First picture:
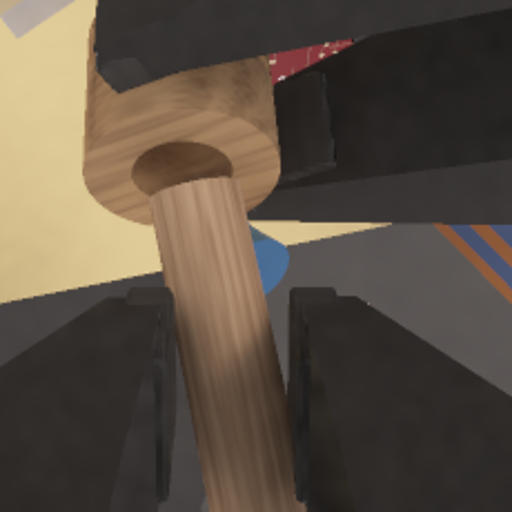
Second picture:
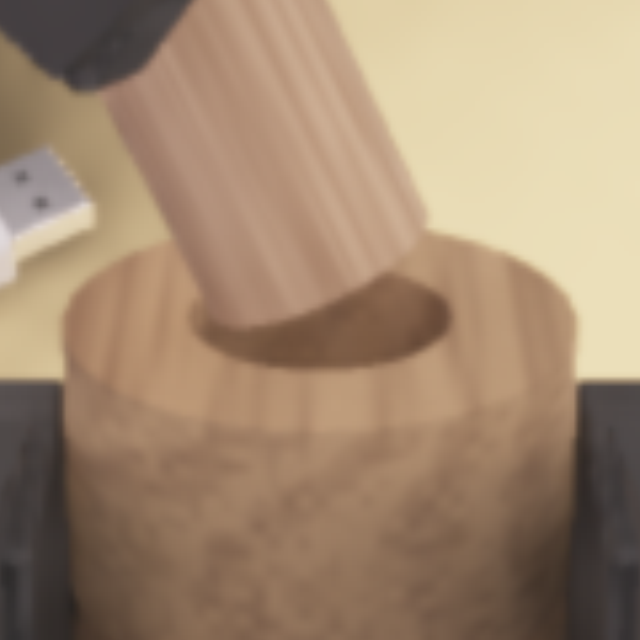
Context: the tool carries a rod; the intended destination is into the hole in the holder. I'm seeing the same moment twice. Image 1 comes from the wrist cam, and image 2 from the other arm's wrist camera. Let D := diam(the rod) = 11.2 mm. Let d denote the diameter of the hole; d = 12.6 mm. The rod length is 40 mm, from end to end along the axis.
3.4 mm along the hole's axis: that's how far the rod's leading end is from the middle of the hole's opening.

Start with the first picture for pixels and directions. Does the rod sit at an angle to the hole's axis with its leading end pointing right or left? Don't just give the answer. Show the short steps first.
Leading end at (194, 191)
30 mm back along its center line: (246, 444)
If it were straight, that would be at (203, 427)
The difference has a component of 44.9 px right
At about 9.22 px/mm, that's 44.9 / 9.22 = 4.9 mm
Its back end leans asin(4.9 / 30) = 9° that way, so its leading end points left
Final answer: left
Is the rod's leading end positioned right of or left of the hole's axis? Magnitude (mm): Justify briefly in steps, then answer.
Leading end at (194, 191), hole at (182, 173)
Gap along the axis ≈ 3.4 mm
Pushed straight in, it lands at (193, 169)
Its miss has a component of 11.1 px right
Scale that way ≈ 8.08 px/mm
Offset = 11.1 / 8.08 = 1.4 mm
Final answer: right, 1.4 mm
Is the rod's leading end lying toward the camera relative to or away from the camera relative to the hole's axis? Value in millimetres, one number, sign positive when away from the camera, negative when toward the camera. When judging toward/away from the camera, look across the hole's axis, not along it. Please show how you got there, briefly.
The first picture: leading end at (194, 191), hole at (182, 173)
The second picture: leading end at (319, 261), hole at (319, 314)
Let g be the gap along the axis, d the offset away from the first picture's camera, and s the offset to the right in the first picture
s ≈ 1.4 mm
In the first picture it looks 2.3 mm out along the axis: 0.8 g + 0.6 d = 2.3
In the second picture it looks 0.0 mm across the axis (right is positive): -0.9 d - 0.44 s = 0.0
Solving: g = 3.4 mm, d = -0.7 mm
Final answer: -0.7
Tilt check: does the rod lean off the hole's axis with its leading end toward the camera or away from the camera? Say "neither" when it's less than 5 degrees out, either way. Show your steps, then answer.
If it were straight, the rod would be seen about 54° from end-on
It's seen about 77° from end-on
Its back end leans 77 - 54 = 23° away from the camera, so its leading end points toward the camera
Final answer: toward
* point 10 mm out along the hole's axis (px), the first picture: (184, 240)
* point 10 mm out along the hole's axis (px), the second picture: (319, 116)
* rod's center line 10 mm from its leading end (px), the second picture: (227, 75)
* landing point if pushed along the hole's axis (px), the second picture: (319, 327)
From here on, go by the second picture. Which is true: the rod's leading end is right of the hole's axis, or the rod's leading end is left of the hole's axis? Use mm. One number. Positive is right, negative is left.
0.0
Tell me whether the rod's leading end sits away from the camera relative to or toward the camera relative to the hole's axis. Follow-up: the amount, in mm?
toward, 1.5 mm
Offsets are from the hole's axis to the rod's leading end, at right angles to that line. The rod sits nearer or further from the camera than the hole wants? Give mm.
Nearer, 1.5 mm.
